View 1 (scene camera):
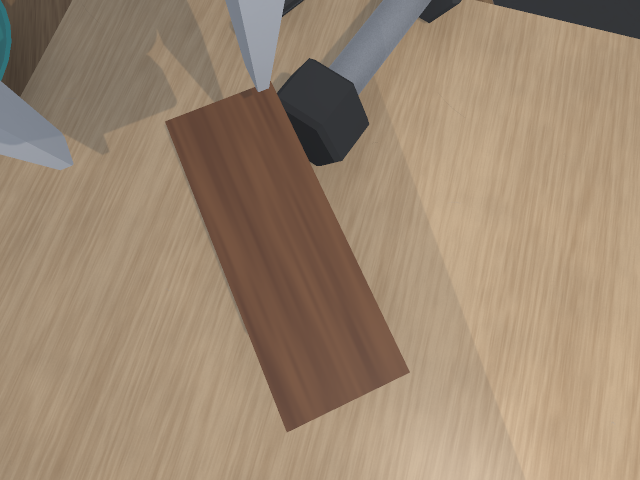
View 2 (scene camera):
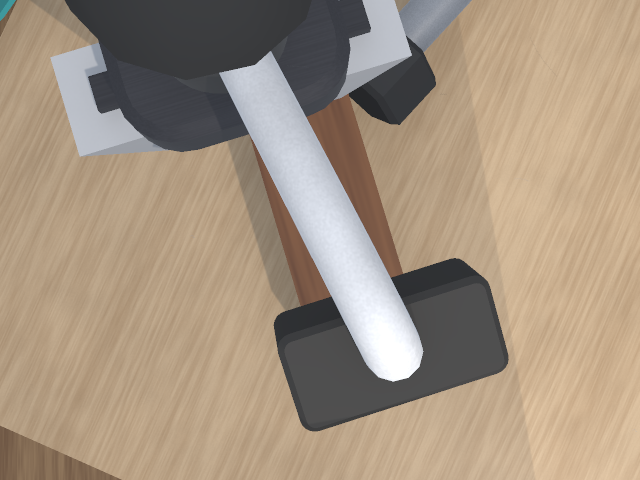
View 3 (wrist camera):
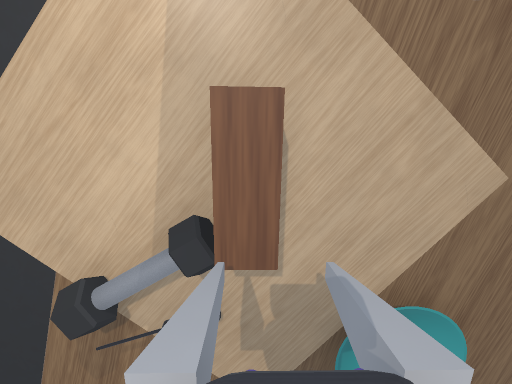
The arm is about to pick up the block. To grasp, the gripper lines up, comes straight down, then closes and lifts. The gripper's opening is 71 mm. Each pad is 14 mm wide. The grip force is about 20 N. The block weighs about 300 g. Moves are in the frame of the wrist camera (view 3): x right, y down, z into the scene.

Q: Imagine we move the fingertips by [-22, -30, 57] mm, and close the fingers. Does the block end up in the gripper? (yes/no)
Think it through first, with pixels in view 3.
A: Open fingertips: [207, 218] and [284, 219]
Their height above the table: 33 mm
Way in: clear.
The fingers overlap it by 40 mm from their tips.
Width at the pads: 49 mm
Once gripped, the pads press on it head-on.
Weight: about 300 g
Center of mass: [247, 176], 40 mm horizontally from the middle of where it's gripped
The pads can hold that.
Answer: yes
